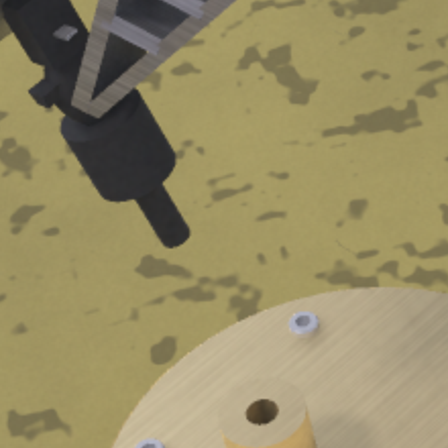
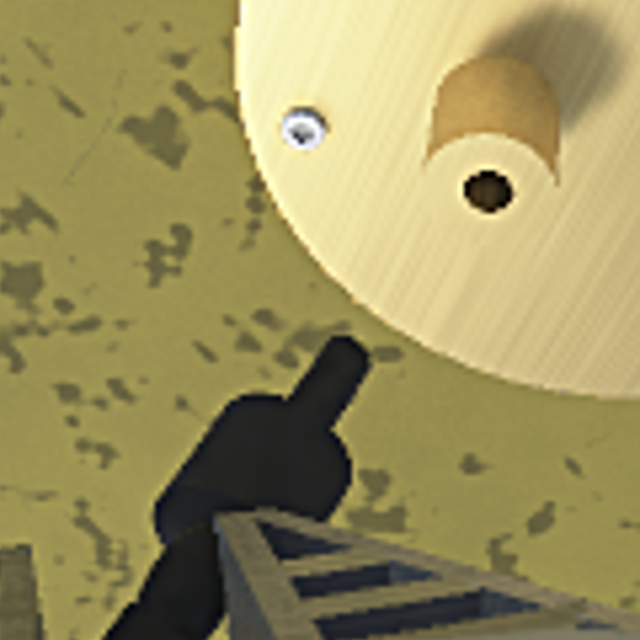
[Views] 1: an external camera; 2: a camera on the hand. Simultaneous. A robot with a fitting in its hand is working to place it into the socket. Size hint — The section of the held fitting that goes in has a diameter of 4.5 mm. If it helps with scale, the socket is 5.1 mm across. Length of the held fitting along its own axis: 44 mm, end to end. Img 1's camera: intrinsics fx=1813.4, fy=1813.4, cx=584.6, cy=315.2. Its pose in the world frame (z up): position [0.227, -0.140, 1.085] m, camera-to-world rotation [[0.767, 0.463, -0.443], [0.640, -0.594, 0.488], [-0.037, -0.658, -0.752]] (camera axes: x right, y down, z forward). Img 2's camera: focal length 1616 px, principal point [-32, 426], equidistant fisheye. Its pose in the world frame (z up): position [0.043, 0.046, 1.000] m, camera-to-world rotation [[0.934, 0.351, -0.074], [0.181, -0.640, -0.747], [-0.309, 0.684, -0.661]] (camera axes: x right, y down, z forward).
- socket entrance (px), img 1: [262, 412]
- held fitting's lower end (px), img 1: [176, 237]
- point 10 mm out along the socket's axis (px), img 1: [250, 371]
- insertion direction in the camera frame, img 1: [0.04, 0.66, 0.75]
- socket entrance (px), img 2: [488, 192]
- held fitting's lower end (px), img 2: [348, 355]
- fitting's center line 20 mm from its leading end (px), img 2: [242, 513]
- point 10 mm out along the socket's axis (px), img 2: [481, 252]
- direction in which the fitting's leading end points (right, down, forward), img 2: [0.55, -0.63, 0.54]
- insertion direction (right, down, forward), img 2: [0.31, -0.68, 0.66]
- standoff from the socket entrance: 31.5 mm
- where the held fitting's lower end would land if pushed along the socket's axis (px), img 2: [391, 147]
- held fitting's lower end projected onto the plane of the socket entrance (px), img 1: [218, 375]
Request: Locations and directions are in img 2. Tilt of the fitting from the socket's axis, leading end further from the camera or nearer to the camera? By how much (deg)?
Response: 2 degrees nearer
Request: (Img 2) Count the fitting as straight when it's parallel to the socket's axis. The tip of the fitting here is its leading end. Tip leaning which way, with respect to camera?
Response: Toward the camera.
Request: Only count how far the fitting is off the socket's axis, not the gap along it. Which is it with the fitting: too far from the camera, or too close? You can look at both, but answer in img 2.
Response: Too close to the camera, 3.4 mm.
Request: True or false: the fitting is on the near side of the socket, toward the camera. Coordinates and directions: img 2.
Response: True
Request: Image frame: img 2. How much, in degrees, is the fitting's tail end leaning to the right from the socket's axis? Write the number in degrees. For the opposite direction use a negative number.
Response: -16
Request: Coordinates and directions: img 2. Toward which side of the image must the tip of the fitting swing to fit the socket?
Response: Left
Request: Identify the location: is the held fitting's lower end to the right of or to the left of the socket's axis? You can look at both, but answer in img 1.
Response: left
